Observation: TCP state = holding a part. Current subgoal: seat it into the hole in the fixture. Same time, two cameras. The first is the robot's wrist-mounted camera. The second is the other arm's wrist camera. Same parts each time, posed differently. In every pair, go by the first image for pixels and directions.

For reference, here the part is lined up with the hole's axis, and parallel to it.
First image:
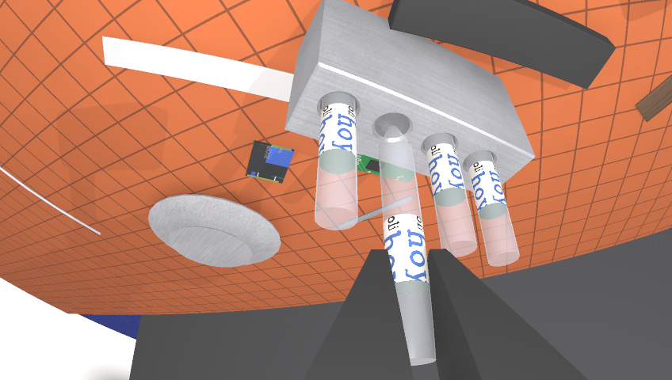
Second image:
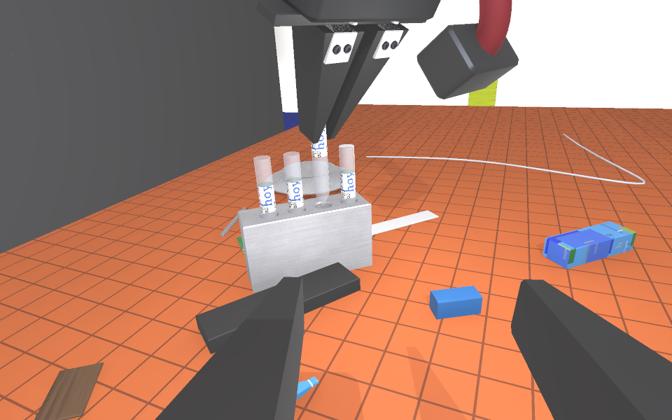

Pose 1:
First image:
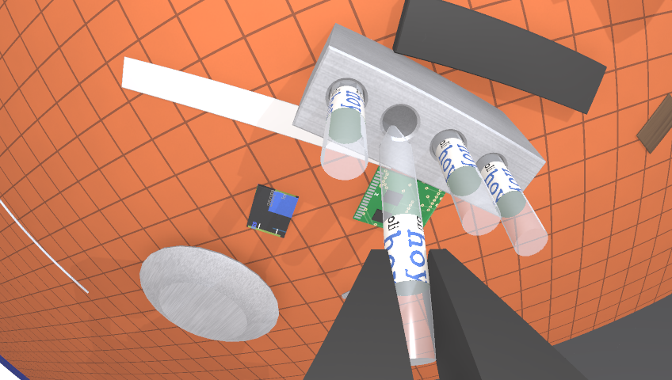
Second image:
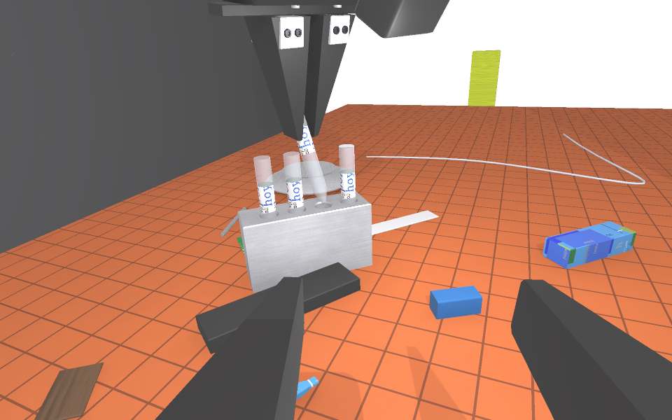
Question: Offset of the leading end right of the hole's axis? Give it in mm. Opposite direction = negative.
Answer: -3
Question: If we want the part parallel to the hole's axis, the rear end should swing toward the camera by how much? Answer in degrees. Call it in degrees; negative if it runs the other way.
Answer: 19.1
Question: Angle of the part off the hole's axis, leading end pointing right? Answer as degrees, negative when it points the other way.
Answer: 4.9
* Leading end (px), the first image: (392, 128)
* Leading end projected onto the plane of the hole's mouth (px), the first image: (392, 127)

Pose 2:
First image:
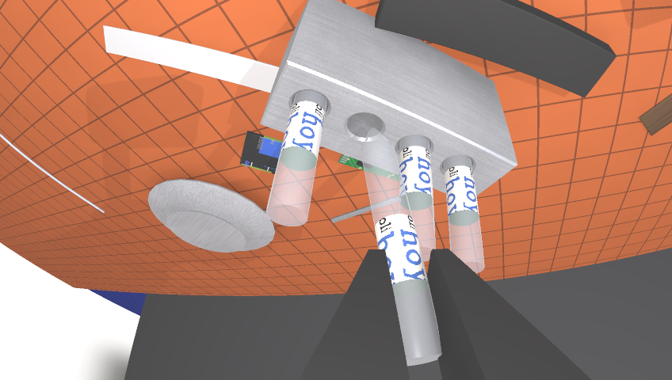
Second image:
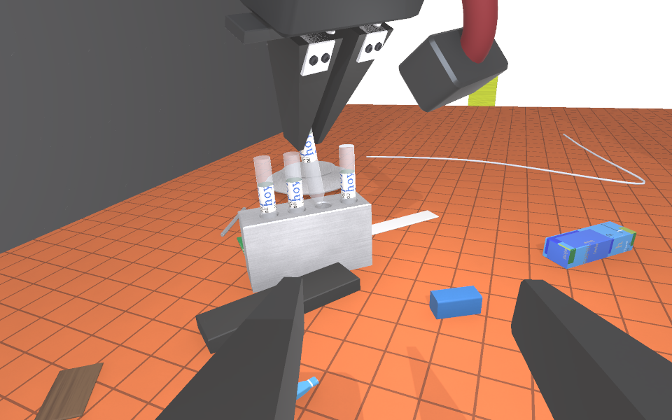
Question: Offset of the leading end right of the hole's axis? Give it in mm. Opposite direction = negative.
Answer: 3
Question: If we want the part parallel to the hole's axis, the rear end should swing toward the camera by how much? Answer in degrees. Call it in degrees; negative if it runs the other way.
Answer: -2.4
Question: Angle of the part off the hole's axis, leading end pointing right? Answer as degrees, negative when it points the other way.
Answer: -11.2
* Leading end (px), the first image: (372, 130)
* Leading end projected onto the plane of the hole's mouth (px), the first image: (372, 129)
